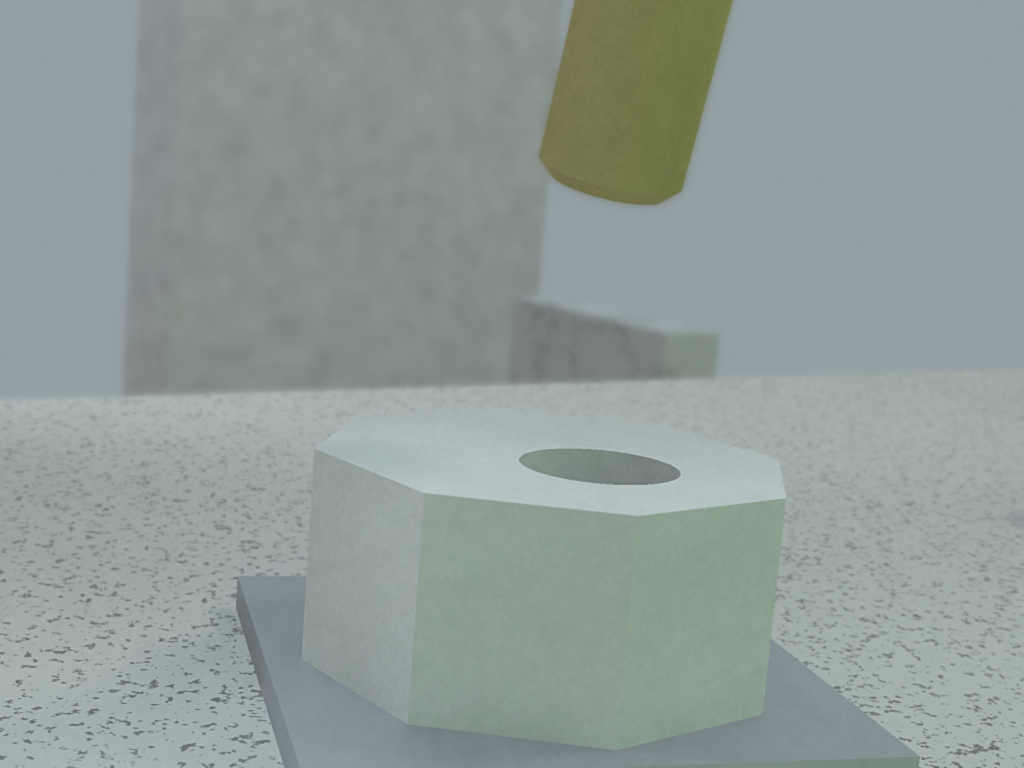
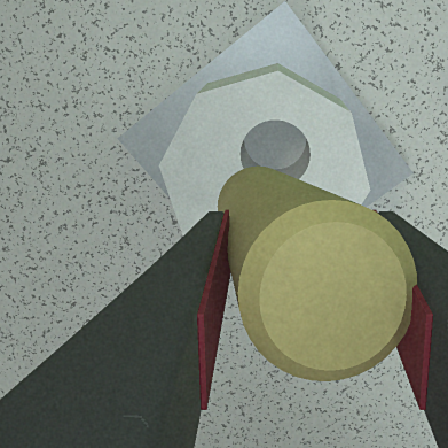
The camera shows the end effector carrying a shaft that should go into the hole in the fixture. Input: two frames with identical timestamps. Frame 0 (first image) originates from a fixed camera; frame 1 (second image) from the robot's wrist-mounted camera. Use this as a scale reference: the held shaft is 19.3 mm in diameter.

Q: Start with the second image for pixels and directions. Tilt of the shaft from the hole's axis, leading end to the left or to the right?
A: Left
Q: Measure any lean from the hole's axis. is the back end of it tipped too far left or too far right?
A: right
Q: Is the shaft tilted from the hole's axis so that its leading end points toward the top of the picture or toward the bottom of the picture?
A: Down
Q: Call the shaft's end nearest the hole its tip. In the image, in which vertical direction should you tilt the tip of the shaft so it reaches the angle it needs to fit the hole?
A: Up
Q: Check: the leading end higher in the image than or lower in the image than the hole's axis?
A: Lower
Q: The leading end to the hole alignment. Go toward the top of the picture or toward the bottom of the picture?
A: Up
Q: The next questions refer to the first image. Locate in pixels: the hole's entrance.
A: (599, 465)
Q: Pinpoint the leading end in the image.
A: (607, 186)
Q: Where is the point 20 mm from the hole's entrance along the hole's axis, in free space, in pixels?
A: (613, 314)
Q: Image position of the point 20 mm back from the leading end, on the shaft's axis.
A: (644, 35)
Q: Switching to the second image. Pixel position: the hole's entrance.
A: (275, 154)
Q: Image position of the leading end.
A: (257, 205)
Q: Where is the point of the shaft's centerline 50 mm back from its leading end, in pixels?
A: (288, 243)
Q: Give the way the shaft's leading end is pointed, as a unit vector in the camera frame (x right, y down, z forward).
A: [-0.13, -0.06, 0.99]
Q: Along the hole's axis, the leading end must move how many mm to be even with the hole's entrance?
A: 36.0 mm
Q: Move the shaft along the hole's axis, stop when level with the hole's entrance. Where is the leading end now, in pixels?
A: (260, 167)
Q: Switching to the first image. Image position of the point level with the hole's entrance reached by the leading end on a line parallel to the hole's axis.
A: (583, 455)
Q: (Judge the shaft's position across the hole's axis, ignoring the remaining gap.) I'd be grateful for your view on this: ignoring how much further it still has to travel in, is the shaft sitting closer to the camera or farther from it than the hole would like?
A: farther
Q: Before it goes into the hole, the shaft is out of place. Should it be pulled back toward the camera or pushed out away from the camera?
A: Pulled back
